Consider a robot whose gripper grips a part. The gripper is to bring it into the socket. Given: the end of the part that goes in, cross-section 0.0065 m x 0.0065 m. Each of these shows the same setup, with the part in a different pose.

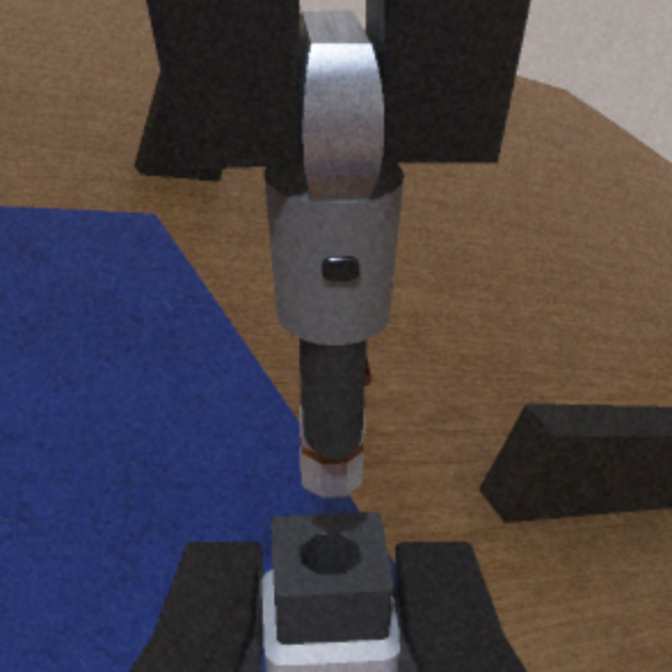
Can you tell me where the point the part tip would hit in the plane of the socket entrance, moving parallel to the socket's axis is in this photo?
(330, 552)
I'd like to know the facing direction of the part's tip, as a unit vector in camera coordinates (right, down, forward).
[0.02, 0.72, 0.69]

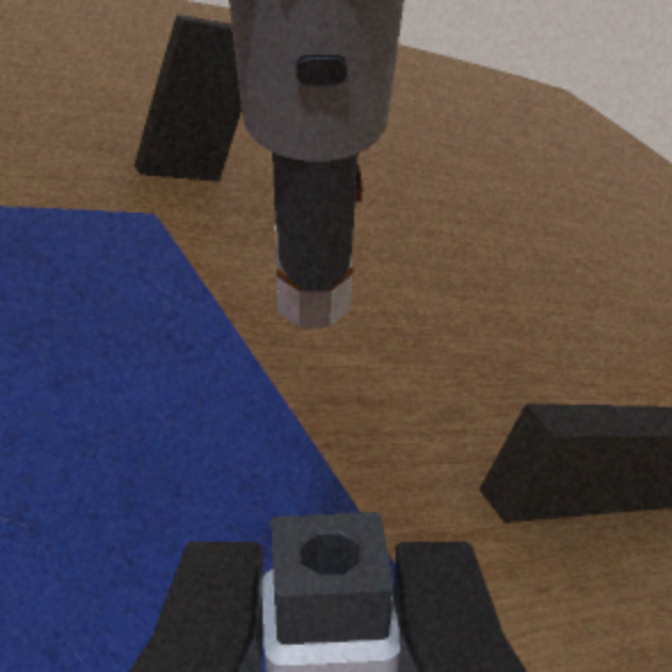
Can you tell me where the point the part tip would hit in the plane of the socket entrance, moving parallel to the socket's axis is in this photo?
(314, 583)
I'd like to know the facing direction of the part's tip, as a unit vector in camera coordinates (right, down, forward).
[0.01, 0.50, 0.87]

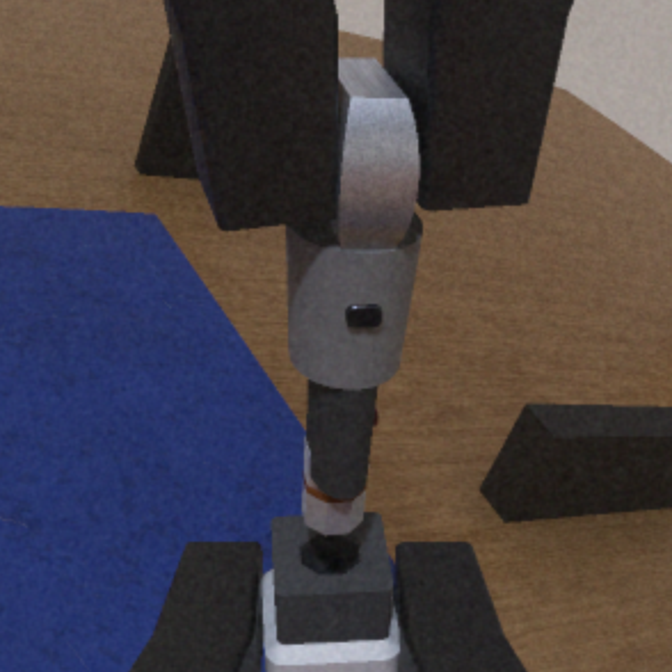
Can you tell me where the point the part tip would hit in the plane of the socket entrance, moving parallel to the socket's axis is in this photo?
(331, 560)
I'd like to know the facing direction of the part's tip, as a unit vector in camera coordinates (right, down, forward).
[-0.03, 0.73, 0.68]

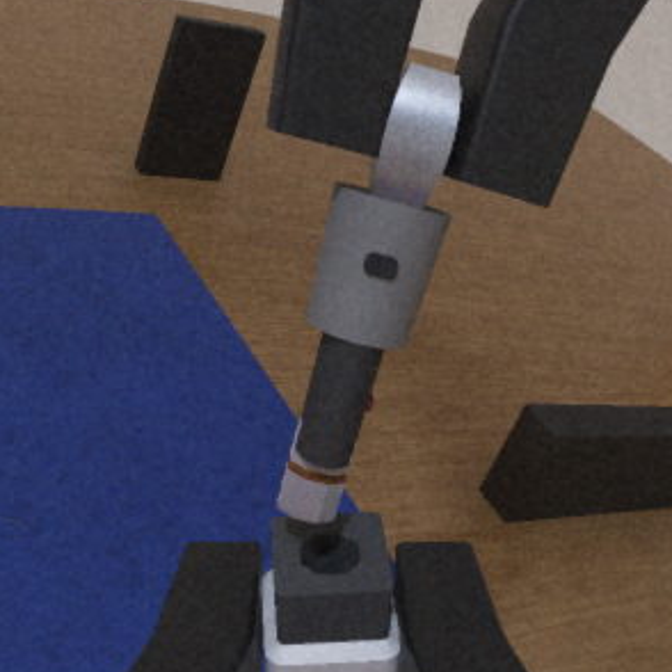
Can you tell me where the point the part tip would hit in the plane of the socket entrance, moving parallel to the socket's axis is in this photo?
(305, 555)
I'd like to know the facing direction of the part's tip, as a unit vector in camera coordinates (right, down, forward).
[-0.25, 0.88, 0.41]

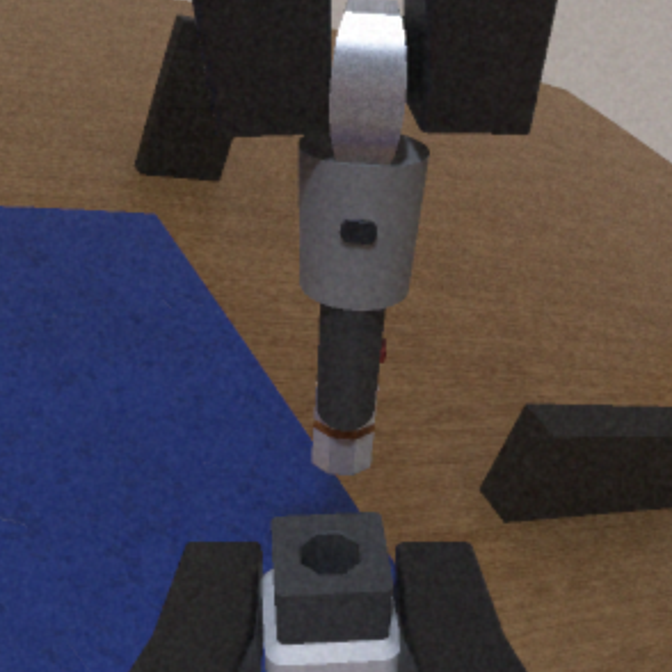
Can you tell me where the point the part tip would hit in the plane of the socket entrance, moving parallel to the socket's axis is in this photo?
(339, 536)
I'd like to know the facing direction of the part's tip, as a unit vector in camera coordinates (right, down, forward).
[-0.03, 0.78, 0.62]

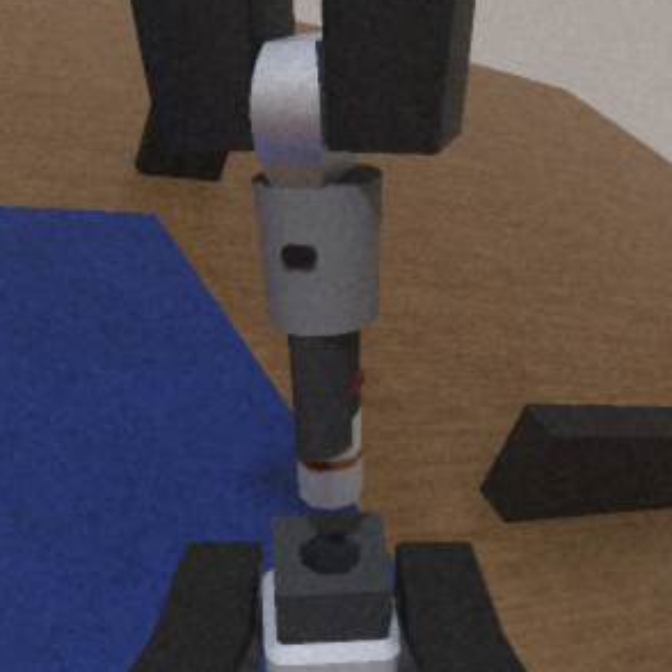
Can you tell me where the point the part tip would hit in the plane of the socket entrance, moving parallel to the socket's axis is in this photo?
(330, 551)
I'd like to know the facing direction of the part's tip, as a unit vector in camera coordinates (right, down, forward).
[0.05, 0.84, 0.54]
